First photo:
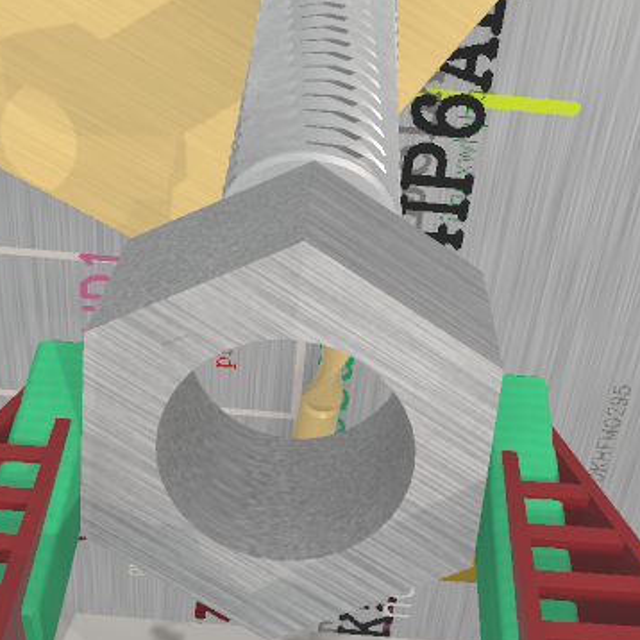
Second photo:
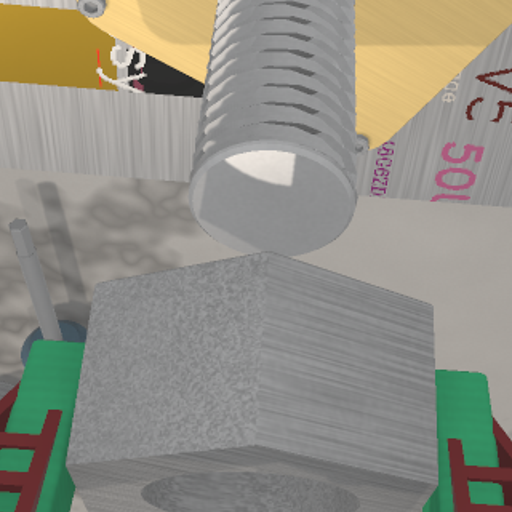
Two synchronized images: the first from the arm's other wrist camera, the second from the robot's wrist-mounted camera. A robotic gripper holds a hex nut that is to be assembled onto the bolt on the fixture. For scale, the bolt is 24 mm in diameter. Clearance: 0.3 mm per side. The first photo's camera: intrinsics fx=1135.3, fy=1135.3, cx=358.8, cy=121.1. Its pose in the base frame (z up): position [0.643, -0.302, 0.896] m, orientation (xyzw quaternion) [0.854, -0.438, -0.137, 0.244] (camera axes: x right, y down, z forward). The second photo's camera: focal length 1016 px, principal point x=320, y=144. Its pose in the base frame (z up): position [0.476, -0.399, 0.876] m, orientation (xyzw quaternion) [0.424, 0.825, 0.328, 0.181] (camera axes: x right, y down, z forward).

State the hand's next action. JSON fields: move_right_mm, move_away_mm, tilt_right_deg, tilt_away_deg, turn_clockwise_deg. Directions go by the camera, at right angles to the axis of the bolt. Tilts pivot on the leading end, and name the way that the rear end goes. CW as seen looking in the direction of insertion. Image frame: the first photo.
{"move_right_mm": 0.0, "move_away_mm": -0.1, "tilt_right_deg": 1, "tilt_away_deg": 14, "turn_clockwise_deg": 0}
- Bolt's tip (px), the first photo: x=308, y=230
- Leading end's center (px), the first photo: x=298, y=344
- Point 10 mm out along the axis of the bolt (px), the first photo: x=303, y=282
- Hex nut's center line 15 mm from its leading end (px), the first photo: x=289, y=421
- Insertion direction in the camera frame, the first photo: [0.02, -0.54, 0.84]
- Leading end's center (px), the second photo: x=262, y=329
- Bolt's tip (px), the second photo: x=271, y=206
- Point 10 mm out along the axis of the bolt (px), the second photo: x=267, y=263
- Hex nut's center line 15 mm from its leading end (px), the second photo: x=254, y=452
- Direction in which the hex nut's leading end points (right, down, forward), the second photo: [0.03, -0.84, 0.54]
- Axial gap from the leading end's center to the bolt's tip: 20.5 mm
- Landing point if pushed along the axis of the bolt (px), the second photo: x=271, y=206
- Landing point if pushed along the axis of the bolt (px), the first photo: x=308, y=231
